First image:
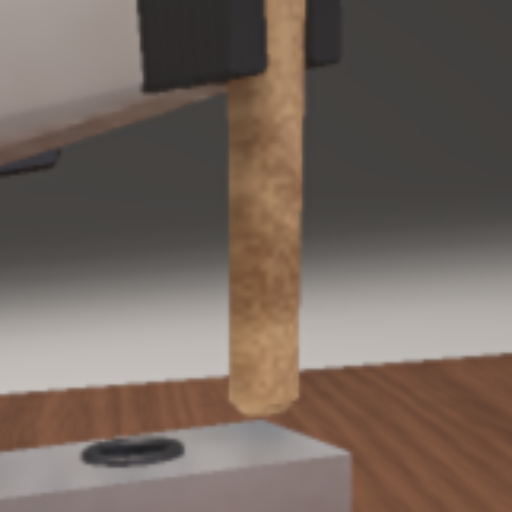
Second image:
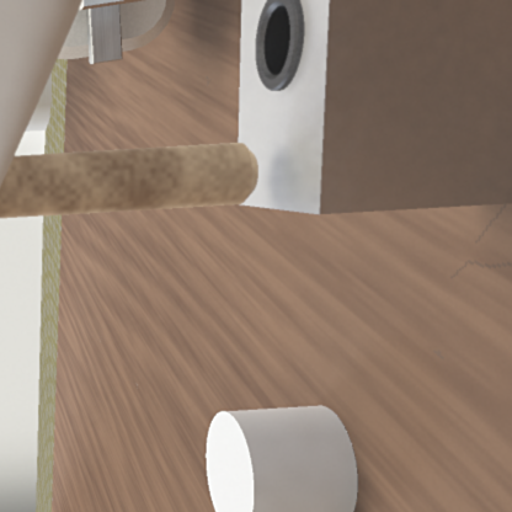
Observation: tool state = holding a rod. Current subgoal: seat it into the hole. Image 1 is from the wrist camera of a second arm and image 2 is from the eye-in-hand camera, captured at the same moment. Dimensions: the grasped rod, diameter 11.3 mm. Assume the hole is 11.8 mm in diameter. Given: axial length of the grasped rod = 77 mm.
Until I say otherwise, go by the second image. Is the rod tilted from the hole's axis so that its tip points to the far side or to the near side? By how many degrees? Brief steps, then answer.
Tip at (250, 172)
30 mm back along its center line: (89, 182)
If it were straight, that would be at (90, 181)
The difference has a component of 0.4 px to the far side
At about 1.26 px/mm, that's 0.4 / 1.26 = 0.3 mm
Its rear end leans asin(0.3 / 30) = 1° that way, so its tip points to the near side
Answer: 1° to the near side

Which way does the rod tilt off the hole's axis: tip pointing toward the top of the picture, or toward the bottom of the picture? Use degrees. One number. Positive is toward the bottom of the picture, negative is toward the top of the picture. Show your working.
Tip at (250, 172)
30 mm back along its center line: (89, 182)
If it were straight, that would be at (90, 181)
The difference has a component of 0.6 px toward the bottom of the picture
At about 5.49 px/mm, that's 0.6 / 5.49 = 0.1 mm
Its rear end leans asin(0.1 / 30) = 0° that way
Answer: 0

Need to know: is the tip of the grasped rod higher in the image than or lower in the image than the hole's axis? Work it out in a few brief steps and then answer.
Tip at (250, 172), hole at (273, 40)
Gap along the axis ≈ 3.4 mm
Pushed straight in, it lands at (268, 171)
Its miss has a component of 131.2 px toward the bottom of the picture
Scale that way ≈ 5.69 px/mm
Offset = 131.2 / 5.69 = 23.1 mm
Answer: Lower
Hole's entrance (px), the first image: (132, 446)
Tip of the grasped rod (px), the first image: (263, 410)
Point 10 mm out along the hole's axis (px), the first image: (129, 386)
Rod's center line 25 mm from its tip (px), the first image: (264, 255)
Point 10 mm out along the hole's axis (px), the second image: (218, 43)
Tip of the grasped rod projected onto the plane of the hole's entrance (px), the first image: (263, 430)

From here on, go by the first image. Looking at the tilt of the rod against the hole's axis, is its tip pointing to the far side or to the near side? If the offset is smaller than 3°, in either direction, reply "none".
none

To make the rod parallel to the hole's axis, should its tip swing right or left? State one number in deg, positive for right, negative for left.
0
